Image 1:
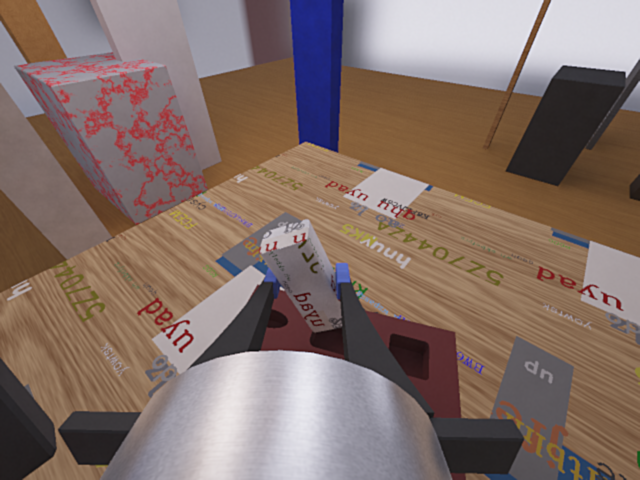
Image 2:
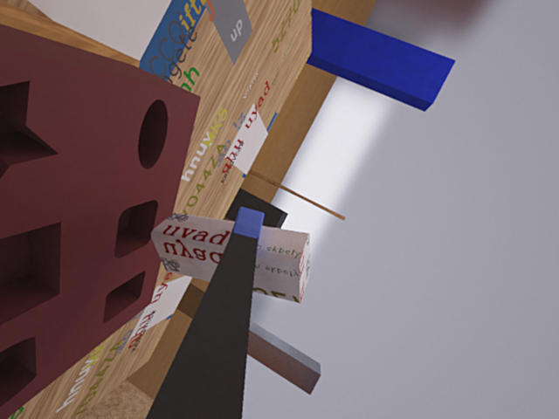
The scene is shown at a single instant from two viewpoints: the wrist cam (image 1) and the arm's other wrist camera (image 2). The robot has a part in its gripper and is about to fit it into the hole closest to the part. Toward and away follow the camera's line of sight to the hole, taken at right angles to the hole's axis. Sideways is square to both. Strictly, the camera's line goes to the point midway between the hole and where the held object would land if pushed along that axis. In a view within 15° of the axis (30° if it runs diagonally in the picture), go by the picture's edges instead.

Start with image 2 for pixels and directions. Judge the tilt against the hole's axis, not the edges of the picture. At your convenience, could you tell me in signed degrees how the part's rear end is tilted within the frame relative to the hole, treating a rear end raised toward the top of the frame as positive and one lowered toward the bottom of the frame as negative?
+15°

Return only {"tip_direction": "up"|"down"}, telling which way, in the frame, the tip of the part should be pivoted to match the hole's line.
{"tip_direction": "up"}

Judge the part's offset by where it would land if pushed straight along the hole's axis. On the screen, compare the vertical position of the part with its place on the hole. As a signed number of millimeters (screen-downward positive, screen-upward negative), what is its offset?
-3.3 mm

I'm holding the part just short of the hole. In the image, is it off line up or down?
up

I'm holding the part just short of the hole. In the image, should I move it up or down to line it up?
down

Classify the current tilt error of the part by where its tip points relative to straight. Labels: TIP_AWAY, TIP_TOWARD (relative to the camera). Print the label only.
TIP_AWAY

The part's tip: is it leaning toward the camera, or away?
away

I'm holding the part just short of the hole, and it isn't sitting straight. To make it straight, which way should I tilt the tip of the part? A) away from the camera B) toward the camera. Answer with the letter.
B

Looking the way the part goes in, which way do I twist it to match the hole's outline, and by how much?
Clockwise, 15°

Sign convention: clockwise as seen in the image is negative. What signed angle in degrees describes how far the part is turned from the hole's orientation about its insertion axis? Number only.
15
